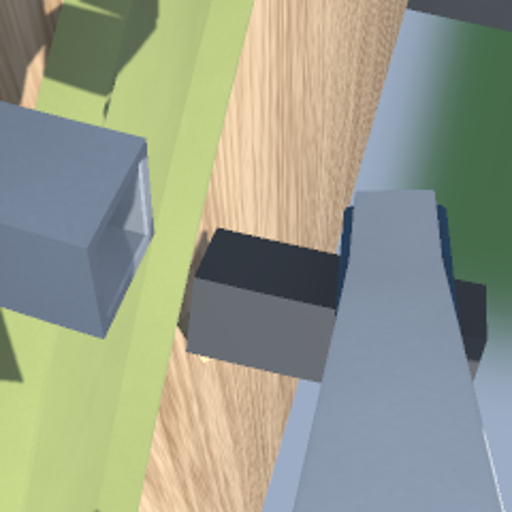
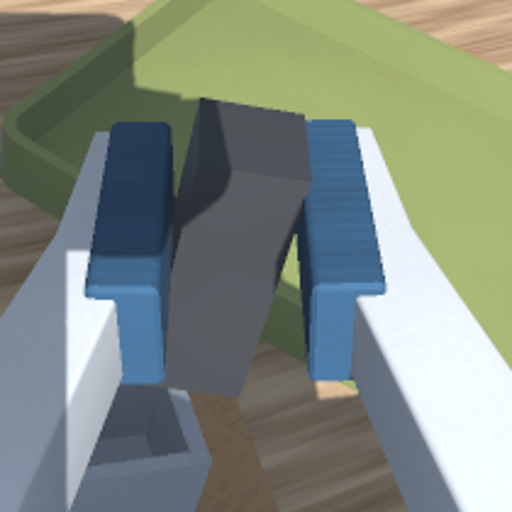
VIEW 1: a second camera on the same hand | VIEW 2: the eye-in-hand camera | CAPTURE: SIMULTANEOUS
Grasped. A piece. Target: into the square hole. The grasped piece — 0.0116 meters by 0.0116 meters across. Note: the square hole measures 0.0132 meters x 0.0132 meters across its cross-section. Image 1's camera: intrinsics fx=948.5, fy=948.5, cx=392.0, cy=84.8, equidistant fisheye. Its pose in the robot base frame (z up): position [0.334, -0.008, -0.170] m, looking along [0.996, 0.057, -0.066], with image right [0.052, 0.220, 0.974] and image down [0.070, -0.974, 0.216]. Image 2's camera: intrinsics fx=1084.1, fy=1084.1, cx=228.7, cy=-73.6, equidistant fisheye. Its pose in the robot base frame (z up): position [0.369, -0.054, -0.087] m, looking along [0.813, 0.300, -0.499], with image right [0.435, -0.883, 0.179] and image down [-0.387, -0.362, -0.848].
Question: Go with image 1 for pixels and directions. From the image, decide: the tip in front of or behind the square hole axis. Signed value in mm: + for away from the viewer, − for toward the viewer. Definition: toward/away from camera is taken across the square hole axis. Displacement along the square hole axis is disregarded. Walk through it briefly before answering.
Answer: Image 1: tip at (201, 288), square hole at (124, 240)
Image 2: tip at (192, 355), square hole at (125, 414)
Let g be the gap along the axis, d the offset away from image 1's camera, and s the offset downward in image 1
s ≈ 3.3 mm
In image 1 it looks 10.8 mm out along the axis: 0.95 g + 0.3 d = 10.8
In image 2 it looks 8.9 mm out along the axis: 0.56 g + 0.71 d - 0.43 s = 8.9
Solving: g = 9.0 mm, d = 7.4 mm
Answer: +7.4
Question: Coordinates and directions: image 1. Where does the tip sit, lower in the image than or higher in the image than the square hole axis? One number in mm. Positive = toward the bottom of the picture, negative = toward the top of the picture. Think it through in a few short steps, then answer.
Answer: Tip at (201, 288), square hole at (124, 240)
Gap along the axis ≈ 9.1 mm
Pushed straight in, it lands at (134, 270)
Its miss has a component of 26.4 px toward the bottom of the picture
Scale that way ≈ 8.05 px/mm
Offset = 26.4 / 8.05 = 3.3 mm
Answer: +3.3
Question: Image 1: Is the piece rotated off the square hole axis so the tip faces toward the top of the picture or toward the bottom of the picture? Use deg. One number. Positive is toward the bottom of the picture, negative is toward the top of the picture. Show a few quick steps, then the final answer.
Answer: Tip at (201, 288)
30 mm back along its center line: (436, 340)
If it were straight, that would be at (436, 346)
The difference has a component of 5.7 px toward the top of the picture
At about 8.02 px/mm, that's 5.7 / 8.02 = 0.7 mm
Its tail end leans asin(0.7 / 30) = 1° that way, so its tip points toward the bottom of the picture
Answer: +1
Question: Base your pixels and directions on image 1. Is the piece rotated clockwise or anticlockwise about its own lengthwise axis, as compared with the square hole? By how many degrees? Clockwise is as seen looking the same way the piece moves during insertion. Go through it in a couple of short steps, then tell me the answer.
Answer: Across its tip, its midline runs from (197, 324) to (205, 251)
Matched to the square hole, that would run from (200, 314) to (202, 261)
So it's rolled about 18° clockwise
Answer: 18° clockwise
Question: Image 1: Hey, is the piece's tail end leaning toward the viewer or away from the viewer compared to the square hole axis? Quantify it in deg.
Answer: 4° away
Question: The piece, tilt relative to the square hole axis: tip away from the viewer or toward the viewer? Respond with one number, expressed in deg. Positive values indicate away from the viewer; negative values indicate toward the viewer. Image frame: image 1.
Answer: -4
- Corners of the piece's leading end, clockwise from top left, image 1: (216, 227), (207, 299), (185, 352), (194, 277)
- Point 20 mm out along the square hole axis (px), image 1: (284, 282)
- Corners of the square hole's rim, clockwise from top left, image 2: (62, 378), (161, 366), (189, 449), (85, 464)
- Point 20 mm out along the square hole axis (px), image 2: (144, 319)
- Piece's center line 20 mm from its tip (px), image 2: (225, 241)
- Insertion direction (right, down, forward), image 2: [-0.18, 0.85, 0.50]
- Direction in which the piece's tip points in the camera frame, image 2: [-0.20, 0.88, 0.43]
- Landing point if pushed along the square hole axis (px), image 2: (181, 396)
